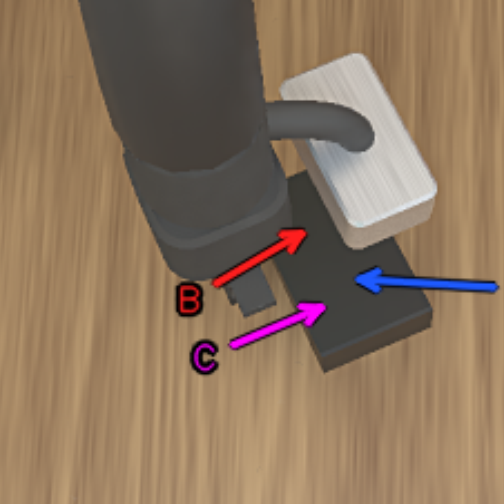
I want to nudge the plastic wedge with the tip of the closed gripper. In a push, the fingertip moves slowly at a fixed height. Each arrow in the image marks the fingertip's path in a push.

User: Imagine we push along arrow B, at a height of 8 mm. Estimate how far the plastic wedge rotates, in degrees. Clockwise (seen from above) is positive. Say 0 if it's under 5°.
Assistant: 21

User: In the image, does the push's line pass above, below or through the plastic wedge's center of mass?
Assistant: Above it
